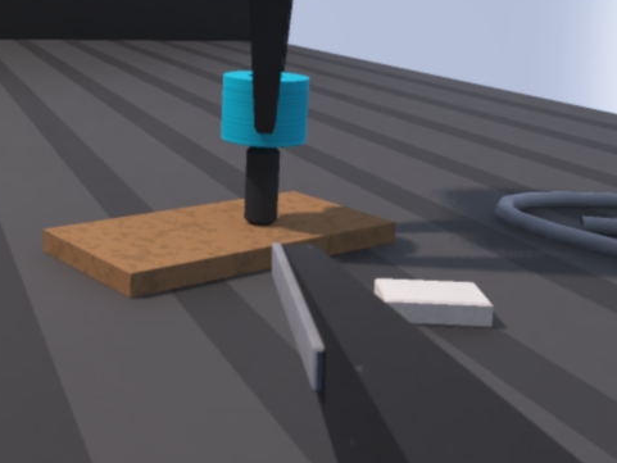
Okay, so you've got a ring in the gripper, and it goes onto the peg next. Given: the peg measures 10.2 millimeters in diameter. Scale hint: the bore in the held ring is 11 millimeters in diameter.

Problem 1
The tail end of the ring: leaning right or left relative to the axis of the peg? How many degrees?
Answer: 0°
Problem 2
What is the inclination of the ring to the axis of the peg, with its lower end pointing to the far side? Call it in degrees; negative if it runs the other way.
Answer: 0
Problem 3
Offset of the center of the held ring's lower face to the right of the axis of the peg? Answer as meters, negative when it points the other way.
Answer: -0.0001
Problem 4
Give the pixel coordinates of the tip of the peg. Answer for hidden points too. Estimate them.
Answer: (263, 145)
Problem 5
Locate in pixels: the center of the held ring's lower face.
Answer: (263, 139)
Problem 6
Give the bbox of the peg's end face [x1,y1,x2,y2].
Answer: [252, 143, 274, 147]
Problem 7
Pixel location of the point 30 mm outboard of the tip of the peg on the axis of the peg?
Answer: (267, 46)
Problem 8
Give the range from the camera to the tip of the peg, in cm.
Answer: 28.9 cm
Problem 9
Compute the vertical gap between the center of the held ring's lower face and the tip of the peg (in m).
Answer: 0.0018 m
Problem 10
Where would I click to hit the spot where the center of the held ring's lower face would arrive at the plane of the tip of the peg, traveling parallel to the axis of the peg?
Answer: (263, 145)
